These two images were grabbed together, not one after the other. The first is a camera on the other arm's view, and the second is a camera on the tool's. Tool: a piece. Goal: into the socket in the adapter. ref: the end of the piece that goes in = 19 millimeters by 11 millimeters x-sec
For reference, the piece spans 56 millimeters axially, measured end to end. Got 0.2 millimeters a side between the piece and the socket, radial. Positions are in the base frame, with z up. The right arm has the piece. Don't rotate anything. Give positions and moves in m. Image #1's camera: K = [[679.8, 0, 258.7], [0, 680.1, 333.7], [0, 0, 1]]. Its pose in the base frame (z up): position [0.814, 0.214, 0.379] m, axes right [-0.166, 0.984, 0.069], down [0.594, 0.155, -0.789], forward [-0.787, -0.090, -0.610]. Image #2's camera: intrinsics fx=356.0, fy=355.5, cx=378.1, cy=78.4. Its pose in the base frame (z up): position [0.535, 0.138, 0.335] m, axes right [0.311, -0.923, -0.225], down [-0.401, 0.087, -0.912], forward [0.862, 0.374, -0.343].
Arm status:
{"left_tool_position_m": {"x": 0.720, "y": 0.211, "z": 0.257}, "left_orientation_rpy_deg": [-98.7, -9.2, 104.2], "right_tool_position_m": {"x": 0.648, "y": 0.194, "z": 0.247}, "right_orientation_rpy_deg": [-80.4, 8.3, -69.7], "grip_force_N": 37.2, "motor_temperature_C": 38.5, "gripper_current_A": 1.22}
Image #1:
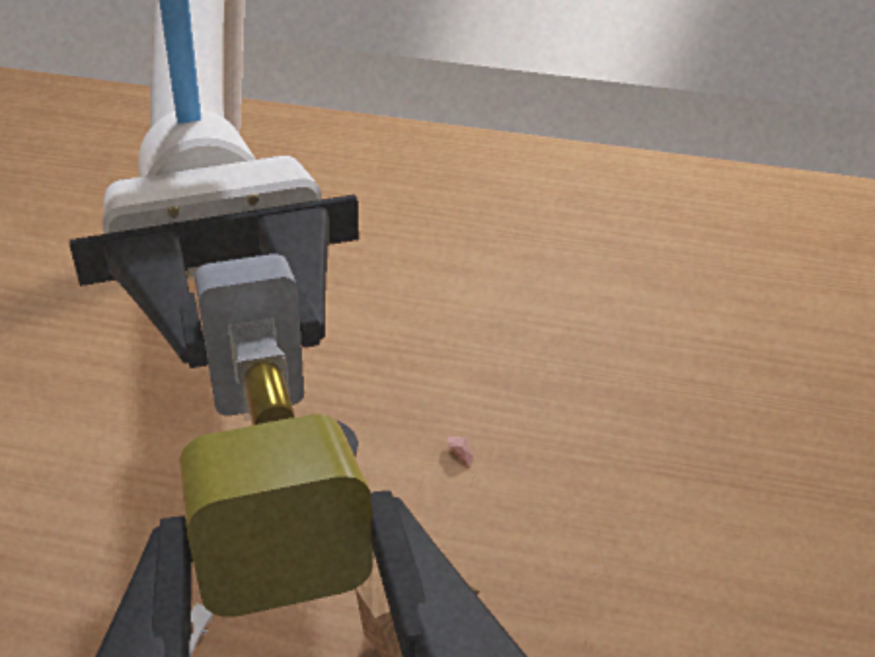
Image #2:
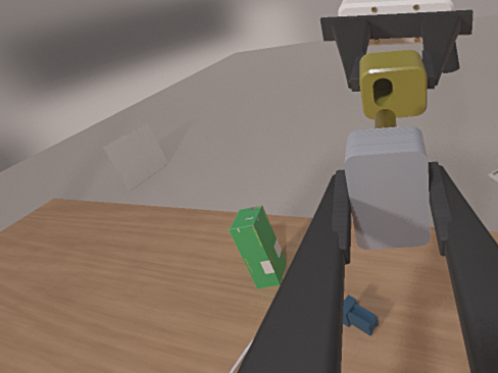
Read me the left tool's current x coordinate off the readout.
0.720 m
